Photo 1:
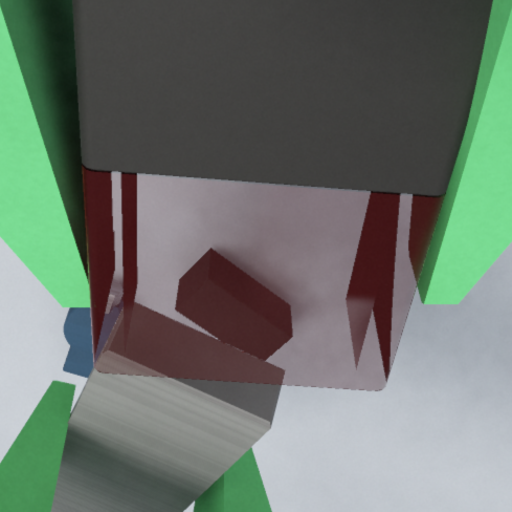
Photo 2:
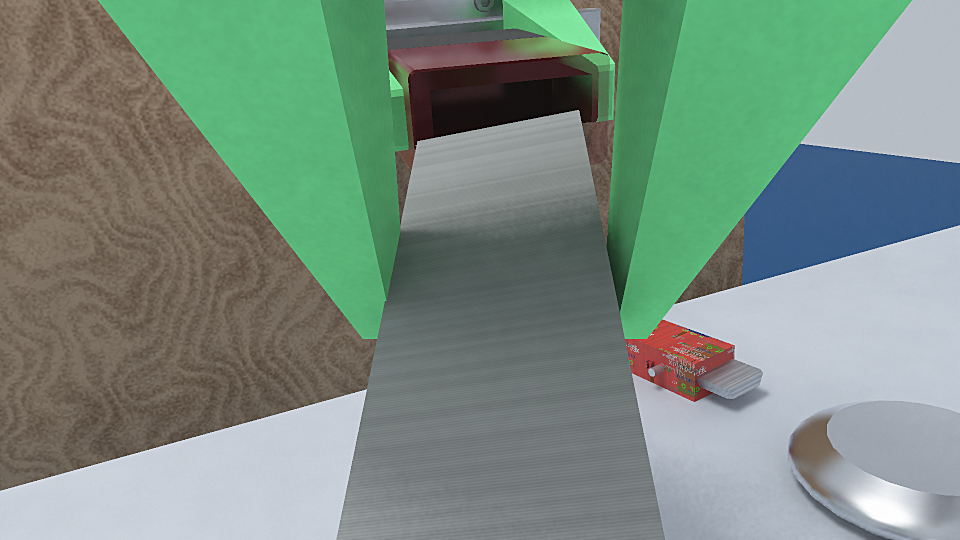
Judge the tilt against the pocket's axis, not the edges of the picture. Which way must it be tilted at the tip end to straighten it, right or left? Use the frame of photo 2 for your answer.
left

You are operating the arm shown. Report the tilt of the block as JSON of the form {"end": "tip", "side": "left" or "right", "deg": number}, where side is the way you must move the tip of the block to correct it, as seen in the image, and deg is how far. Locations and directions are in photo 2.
{"end": "tip", "side": "left", "deg": 16}

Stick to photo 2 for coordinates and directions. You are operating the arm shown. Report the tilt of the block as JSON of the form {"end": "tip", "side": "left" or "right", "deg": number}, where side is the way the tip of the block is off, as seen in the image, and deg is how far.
{"end": "tip", "side": "right", "deg": 16}

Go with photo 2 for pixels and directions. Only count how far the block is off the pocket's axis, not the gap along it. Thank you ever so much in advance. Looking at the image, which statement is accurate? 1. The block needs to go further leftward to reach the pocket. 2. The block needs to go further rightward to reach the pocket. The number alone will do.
2

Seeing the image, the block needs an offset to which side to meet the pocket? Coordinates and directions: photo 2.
The right

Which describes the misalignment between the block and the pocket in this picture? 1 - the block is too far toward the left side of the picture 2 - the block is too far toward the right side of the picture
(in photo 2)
1

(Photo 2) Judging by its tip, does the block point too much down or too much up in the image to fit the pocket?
up

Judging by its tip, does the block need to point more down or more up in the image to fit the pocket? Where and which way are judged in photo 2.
down

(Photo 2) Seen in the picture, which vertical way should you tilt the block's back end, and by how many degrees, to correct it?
Up, 14°

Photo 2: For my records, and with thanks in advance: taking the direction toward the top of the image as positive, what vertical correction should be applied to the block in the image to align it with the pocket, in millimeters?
+2.8 mm

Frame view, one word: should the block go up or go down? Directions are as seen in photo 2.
up

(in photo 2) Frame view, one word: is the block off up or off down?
down

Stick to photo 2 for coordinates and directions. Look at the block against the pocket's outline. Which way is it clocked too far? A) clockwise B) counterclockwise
B

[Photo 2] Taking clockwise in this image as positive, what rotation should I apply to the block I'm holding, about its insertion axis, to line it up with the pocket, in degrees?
+11°

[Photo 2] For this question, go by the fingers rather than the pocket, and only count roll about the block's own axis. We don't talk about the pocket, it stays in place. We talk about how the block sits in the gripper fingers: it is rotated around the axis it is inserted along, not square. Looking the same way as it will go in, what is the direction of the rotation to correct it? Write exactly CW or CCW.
CW
